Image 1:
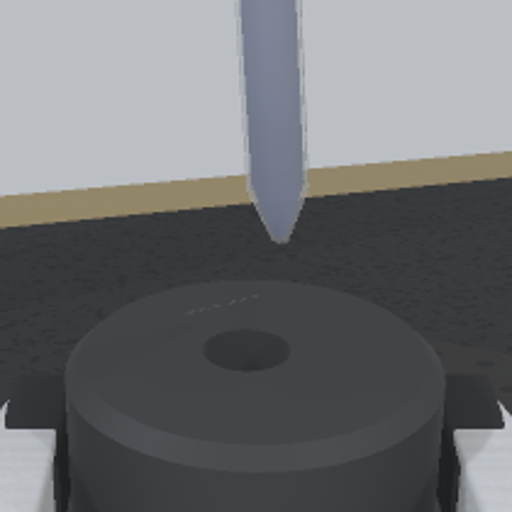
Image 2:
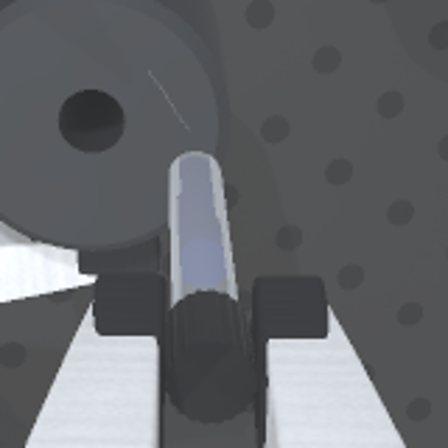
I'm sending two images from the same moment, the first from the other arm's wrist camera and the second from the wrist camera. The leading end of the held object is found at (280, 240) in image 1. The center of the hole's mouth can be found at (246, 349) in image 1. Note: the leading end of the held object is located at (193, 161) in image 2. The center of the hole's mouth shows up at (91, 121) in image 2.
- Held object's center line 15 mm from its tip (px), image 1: (274, 130)
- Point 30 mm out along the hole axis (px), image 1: (249, 114)
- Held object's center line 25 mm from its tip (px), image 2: (198, 215)
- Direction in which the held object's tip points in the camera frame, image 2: [-0.01, -0.34, 0.94]
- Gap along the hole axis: 7.6 mm
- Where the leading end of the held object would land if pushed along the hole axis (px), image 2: (193, 144)
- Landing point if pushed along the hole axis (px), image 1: (279, 292)

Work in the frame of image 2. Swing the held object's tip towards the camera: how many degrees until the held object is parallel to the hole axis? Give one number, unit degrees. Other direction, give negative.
4

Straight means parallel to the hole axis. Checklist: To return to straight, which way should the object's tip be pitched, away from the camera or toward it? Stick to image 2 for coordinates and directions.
The tip should be pitched 4° toward the camera.

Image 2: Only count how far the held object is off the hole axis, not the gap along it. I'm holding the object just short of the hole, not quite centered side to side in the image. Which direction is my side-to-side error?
Rightward.

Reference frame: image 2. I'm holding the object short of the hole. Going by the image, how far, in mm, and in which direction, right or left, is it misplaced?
16.6 mm, right

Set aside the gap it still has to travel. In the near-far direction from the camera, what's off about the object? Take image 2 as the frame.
It's too far from the camera.

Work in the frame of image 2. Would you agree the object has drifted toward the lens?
No

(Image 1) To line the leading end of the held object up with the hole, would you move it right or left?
Left

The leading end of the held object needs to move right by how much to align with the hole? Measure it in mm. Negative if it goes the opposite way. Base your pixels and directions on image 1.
-4.1
